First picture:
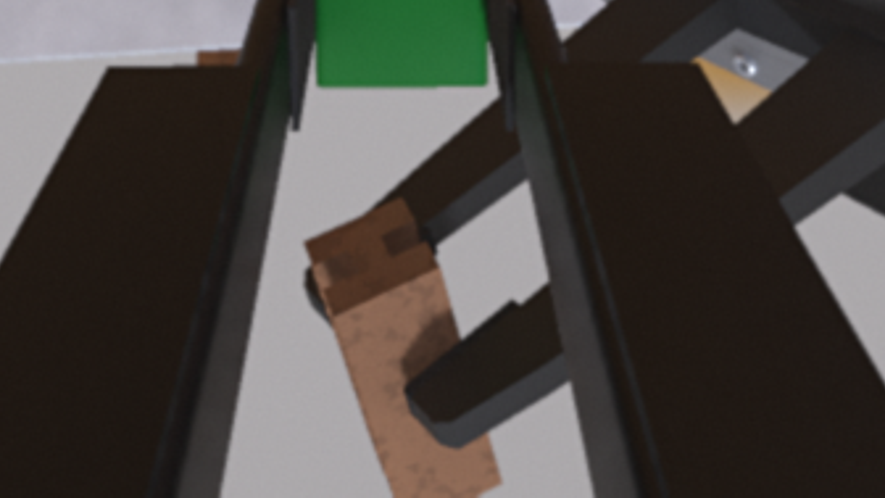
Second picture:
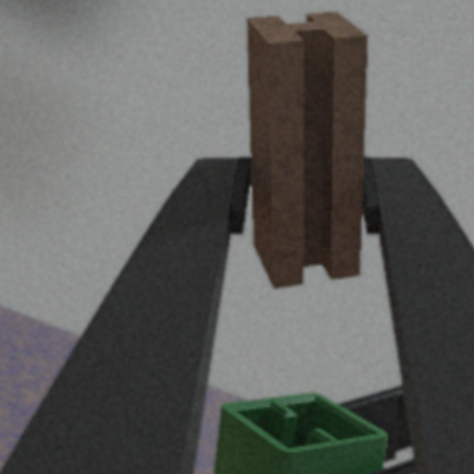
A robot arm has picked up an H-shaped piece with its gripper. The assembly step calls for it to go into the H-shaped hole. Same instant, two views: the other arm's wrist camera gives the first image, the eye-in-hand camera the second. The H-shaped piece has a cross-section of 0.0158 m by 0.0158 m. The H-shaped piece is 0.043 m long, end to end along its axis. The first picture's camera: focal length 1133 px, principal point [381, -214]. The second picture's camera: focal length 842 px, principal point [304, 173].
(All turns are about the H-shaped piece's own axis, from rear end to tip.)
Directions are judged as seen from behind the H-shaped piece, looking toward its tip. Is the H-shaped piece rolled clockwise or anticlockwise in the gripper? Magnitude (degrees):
anticlockwise, 16°
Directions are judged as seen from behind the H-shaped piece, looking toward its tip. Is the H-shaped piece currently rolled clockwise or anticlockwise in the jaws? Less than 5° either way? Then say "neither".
anticlockwise
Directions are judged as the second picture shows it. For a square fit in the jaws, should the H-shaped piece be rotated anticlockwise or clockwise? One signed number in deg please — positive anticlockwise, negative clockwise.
-16
